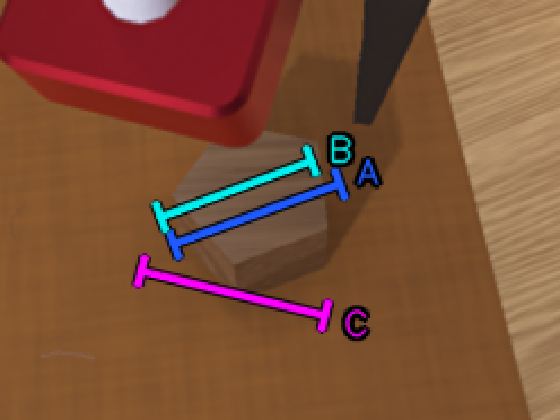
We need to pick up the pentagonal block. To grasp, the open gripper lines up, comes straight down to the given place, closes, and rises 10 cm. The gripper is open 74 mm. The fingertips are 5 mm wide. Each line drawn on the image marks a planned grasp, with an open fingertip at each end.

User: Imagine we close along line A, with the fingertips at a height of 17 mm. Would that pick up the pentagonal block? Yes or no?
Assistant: Yes
